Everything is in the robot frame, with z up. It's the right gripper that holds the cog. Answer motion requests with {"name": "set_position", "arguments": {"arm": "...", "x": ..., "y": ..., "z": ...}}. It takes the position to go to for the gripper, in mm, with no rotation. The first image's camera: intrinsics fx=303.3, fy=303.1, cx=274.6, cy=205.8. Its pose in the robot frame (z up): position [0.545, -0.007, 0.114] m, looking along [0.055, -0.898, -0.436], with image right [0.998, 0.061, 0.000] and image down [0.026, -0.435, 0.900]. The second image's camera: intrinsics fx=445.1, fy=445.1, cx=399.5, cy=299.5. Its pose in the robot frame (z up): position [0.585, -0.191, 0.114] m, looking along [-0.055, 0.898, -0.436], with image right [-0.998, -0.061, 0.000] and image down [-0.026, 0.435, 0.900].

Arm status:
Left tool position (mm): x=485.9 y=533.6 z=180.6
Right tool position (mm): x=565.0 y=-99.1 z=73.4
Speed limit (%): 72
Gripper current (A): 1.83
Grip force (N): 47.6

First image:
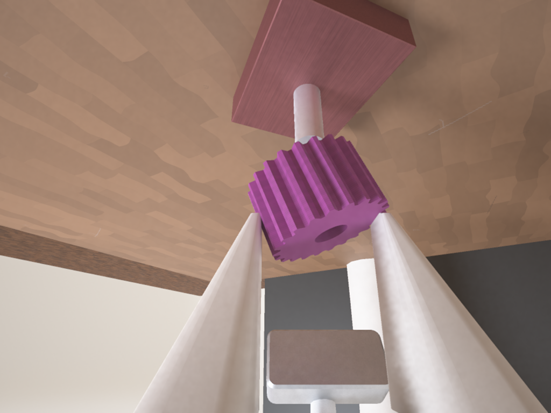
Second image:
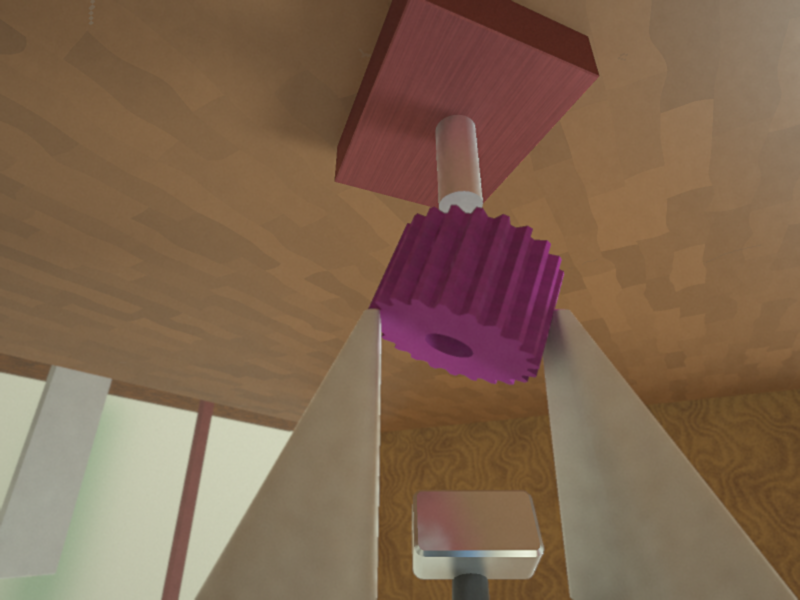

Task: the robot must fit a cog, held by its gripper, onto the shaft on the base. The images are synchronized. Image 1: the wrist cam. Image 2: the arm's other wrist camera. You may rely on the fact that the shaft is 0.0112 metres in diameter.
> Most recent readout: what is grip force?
47.6 N

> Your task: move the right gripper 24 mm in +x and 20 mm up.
{"name": "set_position", "arguments": {"arm": "right", "x": 589.0, "y": -99.1, "z": 93.4}}

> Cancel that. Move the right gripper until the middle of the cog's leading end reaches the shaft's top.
{"name": "set_position", "arguments": {"arm": "right", "x": 569.1, "y": -101.2, "z": 58.6}}
